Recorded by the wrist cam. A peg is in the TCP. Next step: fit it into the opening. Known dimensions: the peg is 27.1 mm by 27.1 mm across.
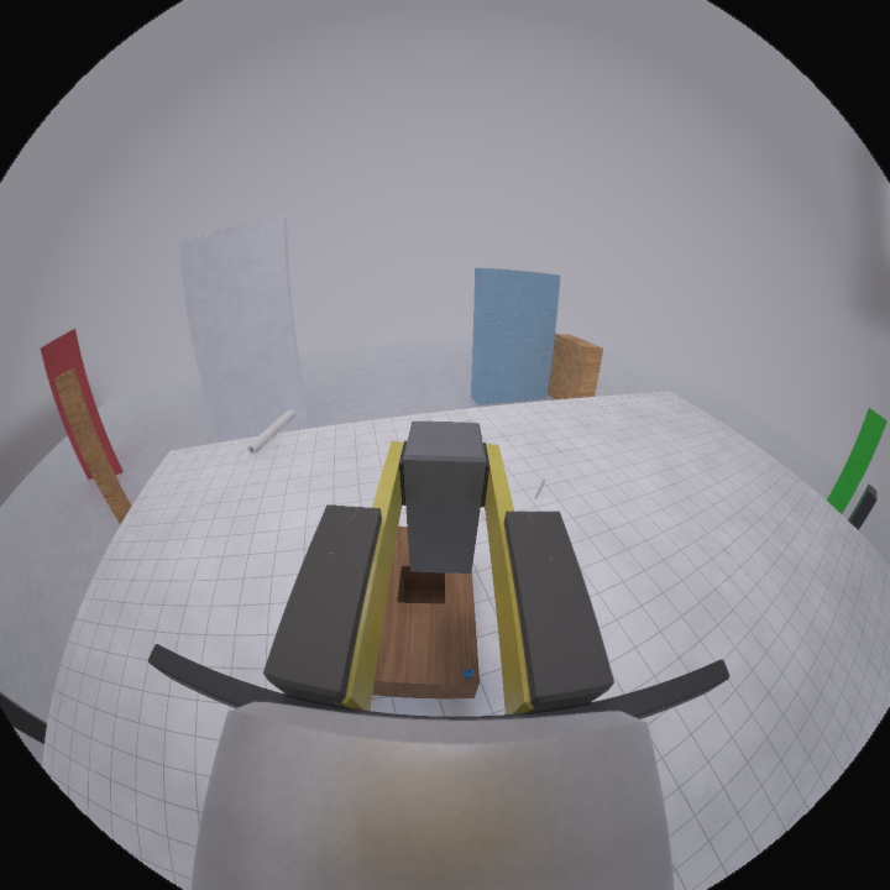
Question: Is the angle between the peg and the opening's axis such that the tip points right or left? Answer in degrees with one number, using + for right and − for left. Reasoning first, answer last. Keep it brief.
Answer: Tip at [441, 551]
50 mm back along its center line: [444, 465]
If it were straight, that would be at [441, 465]
The difference has a component of 2.9 px right
At about 2.64 px/mm, that's 2.9 / 2.64 = 1.1 mm
Its back end leans asin(1.1 / 50) = 1° that way, so its tip points left
Answer: -1
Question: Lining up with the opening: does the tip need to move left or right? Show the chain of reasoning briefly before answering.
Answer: Tip at [441, 551], opening at [422, 584]
Gap along the axis ≈ 48.3 mm
Pushed straight in, it lands at [441, 602]
Its miss has a component of 18.7 px right
Scale that way ≈ 1.67 px/mm
Offset = 18.7 / 1.67 = 11.2 mm
Answer: Left
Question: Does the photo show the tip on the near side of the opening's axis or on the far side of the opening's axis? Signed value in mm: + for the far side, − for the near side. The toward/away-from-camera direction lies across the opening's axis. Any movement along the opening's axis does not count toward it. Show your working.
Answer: Tip at [441, 551], opening at [422, 584]
Gap along the axis ≈ 48.3 mm
Pushed straight in, it lands at [441, 602]
Its miss has a component of 19.5 px to the near side
Scale that way ≈ 1.36 px/mm
Offset = 19.5 / 1.36 = 14.3 mm
Answer: -14.3
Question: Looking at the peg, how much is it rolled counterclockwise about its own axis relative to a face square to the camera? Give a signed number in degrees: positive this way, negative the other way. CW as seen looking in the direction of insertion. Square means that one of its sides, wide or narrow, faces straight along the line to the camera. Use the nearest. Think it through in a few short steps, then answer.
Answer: Across its tip, its midline runs from [415, 550] to [467, 552]
Square to the camera, that would run from [415, 550] to [467, 552]
So it's rolled about 0°
Answer: 0
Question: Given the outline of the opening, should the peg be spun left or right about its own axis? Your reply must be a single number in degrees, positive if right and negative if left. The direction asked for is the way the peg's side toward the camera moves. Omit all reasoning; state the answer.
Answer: 1
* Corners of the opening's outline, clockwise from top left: [401, 565], [445, 566], [445, 603], [397, 602]
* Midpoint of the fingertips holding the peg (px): [444, 462]
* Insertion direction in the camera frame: [-0.01, 0.86, 0.51]
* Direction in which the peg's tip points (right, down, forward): [-0.03, 0.86, 0.52]
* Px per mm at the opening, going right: 1.6
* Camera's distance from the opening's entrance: 20.3 cm
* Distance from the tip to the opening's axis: 18.2 mm
